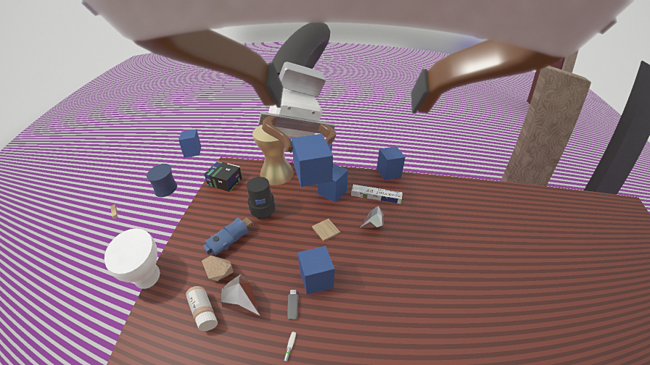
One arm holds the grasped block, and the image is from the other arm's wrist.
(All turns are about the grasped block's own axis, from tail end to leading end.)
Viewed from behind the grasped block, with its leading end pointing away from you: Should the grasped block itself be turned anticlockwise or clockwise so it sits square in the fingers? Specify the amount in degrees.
19° anticlockwise

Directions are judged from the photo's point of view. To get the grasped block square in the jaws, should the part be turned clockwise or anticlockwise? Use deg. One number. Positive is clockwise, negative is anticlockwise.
19

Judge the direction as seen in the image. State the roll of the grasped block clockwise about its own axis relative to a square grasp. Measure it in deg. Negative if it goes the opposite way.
-19

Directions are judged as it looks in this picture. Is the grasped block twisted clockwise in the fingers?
no
